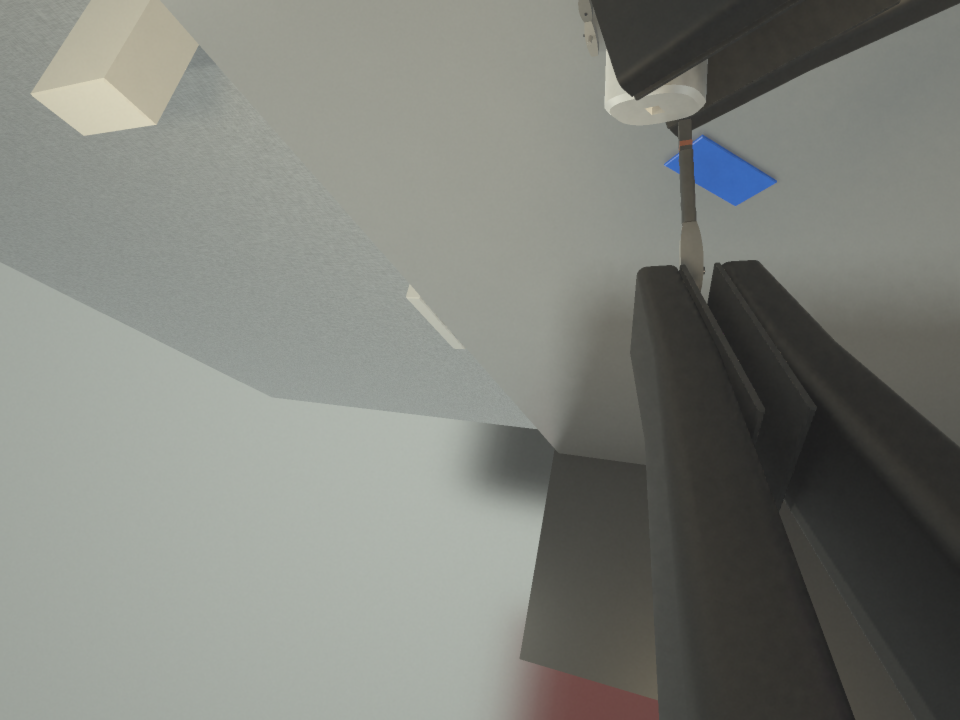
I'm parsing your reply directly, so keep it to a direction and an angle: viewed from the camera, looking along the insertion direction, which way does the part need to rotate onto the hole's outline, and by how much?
counterclockwise 20°

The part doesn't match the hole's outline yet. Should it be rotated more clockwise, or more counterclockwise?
It should be rotated more counterclockwise.

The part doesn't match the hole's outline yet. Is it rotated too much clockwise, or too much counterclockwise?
It's rotated too much clockwise.

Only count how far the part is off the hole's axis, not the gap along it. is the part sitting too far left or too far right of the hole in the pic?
too far right

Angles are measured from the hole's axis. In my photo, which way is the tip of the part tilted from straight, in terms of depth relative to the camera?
Away from the camera

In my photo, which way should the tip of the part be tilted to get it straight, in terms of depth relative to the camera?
Toward the camera

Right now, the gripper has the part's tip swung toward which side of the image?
Left

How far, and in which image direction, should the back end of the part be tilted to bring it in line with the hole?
5° to the left

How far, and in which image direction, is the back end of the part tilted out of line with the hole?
5° to the right

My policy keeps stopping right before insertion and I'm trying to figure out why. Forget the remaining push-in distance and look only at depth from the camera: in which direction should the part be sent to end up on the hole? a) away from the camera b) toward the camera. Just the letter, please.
b

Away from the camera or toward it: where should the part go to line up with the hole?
Toward it

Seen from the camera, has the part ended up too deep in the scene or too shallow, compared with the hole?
Too deep

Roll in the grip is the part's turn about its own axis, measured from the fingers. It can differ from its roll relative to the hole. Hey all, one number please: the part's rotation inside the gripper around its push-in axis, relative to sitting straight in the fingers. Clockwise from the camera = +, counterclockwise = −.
-12°
